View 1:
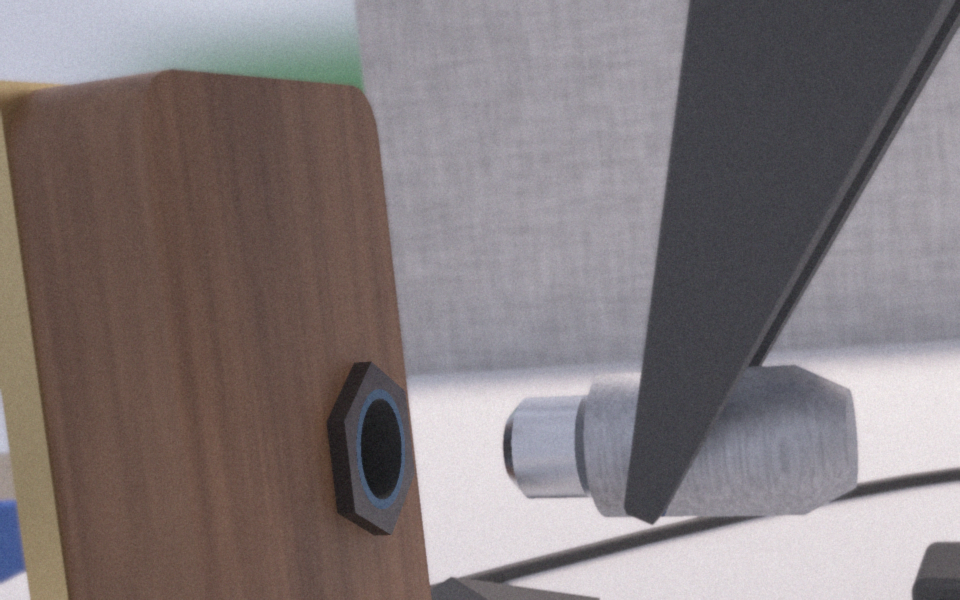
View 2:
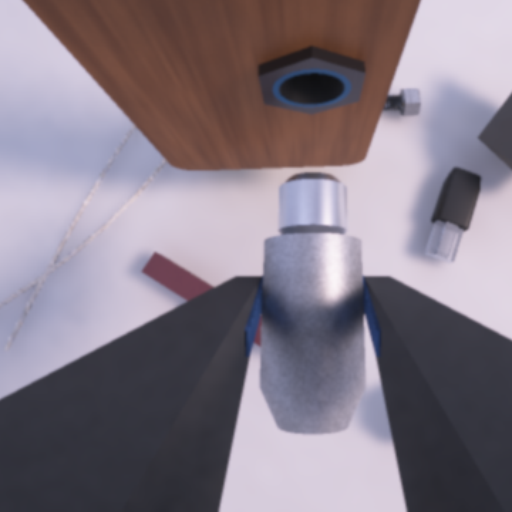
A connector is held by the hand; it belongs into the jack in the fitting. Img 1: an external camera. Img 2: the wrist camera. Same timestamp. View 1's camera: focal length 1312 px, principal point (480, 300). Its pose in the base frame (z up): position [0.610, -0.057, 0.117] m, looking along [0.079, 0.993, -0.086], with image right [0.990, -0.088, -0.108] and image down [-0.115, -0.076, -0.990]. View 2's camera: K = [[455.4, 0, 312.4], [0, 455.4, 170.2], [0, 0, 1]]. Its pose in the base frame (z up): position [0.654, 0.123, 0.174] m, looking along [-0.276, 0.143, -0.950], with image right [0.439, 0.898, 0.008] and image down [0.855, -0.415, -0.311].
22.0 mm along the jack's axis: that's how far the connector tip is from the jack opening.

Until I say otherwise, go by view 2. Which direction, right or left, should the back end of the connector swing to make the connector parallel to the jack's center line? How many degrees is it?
Right, 2°
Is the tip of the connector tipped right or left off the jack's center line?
Right
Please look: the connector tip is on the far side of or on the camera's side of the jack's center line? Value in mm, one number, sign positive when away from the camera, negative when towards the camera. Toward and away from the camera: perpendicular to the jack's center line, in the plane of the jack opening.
1
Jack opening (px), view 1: (381, 448)
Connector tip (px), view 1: (515, 448)
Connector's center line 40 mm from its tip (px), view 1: (785, 440)
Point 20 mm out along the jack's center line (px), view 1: (503, 443)
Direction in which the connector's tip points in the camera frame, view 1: [-0.93, 0.07, 0.37]
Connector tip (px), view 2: (312, 179)
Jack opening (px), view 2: (311, 89)
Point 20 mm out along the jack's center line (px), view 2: (315, 169)
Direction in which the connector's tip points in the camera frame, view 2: [0.00, -0.95, 0.31]
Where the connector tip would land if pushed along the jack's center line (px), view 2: (309, 90)
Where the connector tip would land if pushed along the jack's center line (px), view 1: (380, 453)
